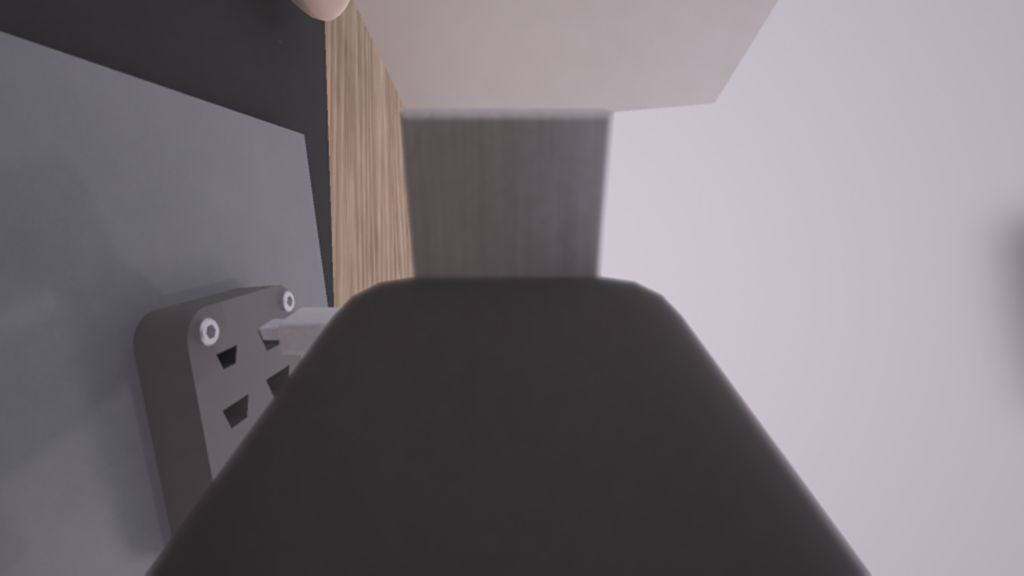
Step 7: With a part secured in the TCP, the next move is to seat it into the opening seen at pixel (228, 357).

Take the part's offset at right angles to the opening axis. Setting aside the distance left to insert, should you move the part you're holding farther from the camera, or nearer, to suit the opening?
Farther
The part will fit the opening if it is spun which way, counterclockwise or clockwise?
clockwise
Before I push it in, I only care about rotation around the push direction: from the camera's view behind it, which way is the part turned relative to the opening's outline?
Counterclockwise
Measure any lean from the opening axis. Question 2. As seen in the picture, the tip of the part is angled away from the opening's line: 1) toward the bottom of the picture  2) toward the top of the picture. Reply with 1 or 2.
2
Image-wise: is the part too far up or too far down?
Too far up
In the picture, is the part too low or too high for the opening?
It's too high in the picture.
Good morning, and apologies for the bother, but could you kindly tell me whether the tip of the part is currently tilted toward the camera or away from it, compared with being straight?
Toward
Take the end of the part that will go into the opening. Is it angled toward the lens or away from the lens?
Toward the lens
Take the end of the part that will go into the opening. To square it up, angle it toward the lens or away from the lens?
Away from the lens
